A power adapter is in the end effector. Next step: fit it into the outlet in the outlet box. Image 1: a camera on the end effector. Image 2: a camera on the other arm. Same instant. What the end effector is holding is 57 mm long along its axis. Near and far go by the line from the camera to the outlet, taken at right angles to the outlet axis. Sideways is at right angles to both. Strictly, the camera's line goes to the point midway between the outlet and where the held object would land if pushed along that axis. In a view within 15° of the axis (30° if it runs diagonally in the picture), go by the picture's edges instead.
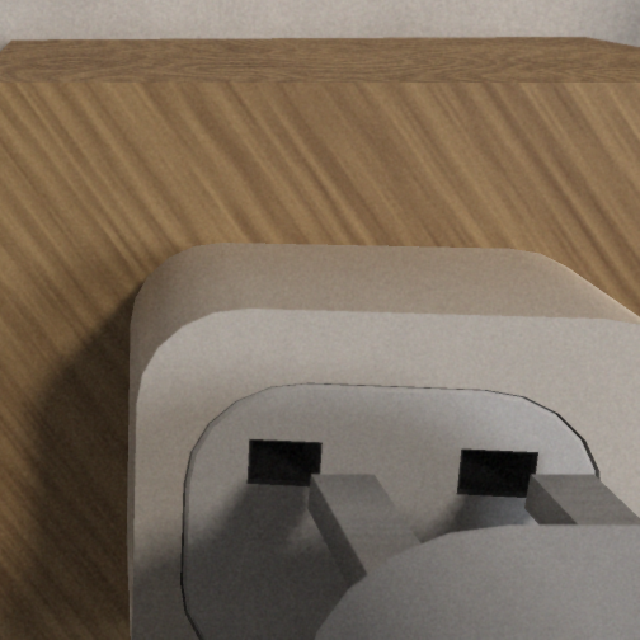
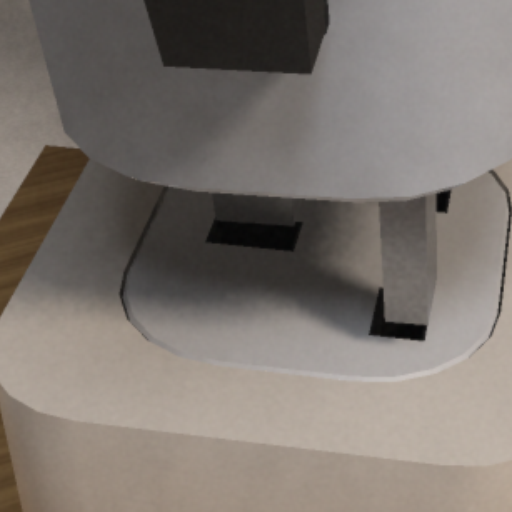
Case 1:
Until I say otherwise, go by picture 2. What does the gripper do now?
Tilt the power adapter's tail end 4° right and 6° away from the camera, pivoting on its tip. Move the power adapter 1 mm left and 4 mm away from the camera. Then slide it straight in.
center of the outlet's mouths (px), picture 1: [382, 546]
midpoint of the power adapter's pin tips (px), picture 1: [435, 567]
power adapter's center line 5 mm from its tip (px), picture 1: [458, 602]
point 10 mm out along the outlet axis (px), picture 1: [411, 608]
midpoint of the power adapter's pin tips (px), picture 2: [332, 219]
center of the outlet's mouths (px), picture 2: [324, 239]
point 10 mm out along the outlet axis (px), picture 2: [325, 157]
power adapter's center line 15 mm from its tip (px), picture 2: [322, 94]
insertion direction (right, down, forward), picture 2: [-0.02, 0.74, 0.67]
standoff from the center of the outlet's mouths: 5 mm
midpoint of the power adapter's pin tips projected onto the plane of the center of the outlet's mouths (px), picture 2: [332, 261]
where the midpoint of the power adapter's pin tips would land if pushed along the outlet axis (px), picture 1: [418, 536]
